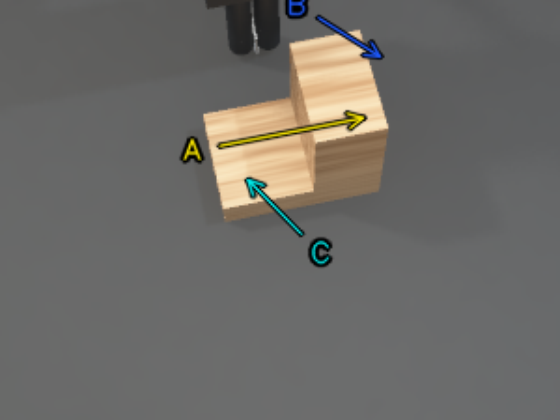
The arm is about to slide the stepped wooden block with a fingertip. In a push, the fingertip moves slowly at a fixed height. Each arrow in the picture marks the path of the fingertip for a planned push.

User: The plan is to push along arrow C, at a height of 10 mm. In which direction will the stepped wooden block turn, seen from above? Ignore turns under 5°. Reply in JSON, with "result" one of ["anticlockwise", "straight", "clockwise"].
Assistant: {"result": "clockwise"}
